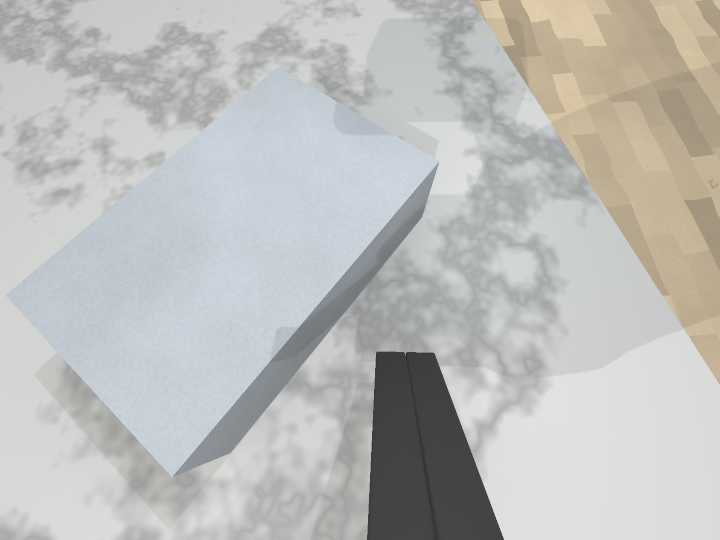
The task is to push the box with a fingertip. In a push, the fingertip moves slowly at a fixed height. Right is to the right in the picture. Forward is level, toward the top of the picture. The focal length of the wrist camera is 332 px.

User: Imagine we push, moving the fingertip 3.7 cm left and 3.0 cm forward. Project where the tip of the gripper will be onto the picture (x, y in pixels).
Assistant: (274, 267)

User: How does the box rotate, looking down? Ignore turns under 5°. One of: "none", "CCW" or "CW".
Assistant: none
